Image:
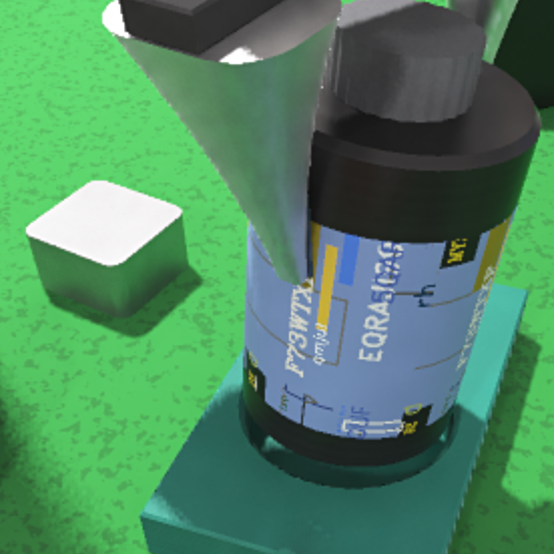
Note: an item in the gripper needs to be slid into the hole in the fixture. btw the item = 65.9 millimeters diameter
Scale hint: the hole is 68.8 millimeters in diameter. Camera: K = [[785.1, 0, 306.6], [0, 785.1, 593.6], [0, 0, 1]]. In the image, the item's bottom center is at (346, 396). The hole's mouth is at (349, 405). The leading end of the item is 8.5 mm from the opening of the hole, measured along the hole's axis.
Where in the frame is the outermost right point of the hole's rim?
(454, 411)
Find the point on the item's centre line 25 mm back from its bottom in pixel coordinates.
(358, 329)
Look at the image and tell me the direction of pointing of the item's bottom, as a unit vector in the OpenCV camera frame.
[-0.09, 0.59, 0.81]
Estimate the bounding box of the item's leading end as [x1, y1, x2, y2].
[248, 336, 442, 467]
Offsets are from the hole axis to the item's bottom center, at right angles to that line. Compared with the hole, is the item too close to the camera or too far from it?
Too close
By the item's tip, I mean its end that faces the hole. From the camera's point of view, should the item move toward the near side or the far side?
Toward the far side.
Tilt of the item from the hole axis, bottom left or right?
Left
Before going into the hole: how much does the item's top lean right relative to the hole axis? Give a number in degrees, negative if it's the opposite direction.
4.8
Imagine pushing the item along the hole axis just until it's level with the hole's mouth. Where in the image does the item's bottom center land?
(345, 417)
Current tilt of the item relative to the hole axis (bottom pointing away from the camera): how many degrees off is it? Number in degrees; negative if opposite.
-2.1
